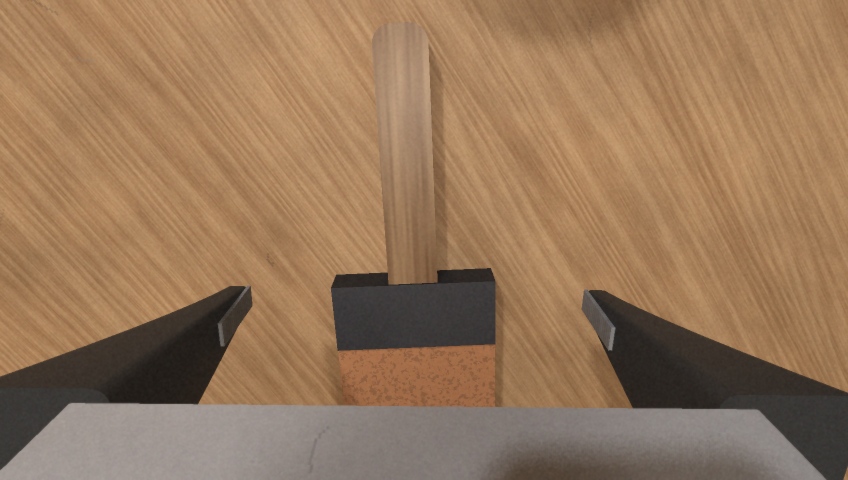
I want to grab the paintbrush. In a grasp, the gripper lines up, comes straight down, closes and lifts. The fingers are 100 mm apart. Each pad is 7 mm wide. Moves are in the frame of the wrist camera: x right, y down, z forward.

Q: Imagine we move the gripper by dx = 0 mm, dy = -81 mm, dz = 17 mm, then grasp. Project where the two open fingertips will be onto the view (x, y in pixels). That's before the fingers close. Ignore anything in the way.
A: (266, 46) and (566, 51)

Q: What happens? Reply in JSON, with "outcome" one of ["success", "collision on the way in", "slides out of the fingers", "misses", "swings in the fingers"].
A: {"outcome": "success"}

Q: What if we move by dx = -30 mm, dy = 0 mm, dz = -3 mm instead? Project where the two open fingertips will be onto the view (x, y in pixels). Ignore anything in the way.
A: (148, 296) and (486, 300)

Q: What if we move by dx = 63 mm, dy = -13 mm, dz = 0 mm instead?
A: (459, 253) and (788, 257)
